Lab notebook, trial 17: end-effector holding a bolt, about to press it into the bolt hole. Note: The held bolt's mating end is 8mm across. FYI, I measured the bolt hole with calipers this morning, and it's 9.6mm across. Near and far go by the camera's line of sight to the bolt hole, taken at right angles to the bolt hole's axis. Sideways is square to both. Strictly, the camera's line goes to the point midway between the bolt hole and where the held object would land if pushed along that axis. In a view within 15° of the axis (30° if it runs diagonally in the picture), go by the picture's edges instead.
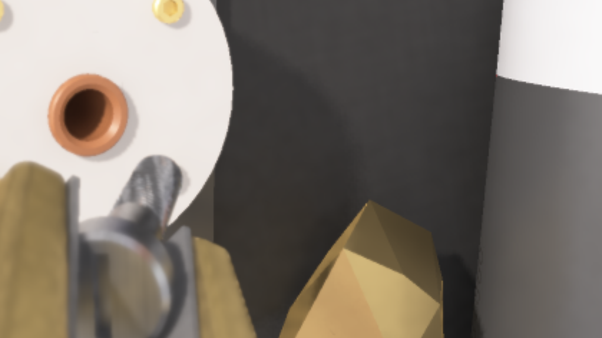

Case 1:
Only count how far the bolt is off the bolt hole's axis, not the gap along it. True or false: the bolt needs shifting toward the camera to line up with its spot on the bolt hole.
True

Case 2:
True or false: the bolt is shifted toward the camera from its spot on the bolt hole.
False

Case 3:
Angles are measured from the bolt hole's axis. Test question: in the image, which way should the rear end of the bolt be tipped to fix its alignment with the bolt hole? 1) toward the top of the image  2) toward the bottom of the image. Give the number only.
1

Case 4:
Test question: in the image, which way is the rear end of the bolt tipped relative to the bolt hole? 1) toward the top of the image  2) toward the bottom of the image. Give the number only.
2

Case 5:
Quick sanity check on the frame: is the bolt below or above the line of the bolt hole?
Below

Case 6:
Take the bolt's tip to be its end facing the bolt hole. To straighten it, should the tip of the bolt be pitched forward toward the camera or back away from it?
The tip should be pitched forward toward the camera.

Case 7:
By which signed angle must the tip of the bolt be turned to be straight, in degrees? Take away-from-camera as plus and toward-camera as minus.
-26°
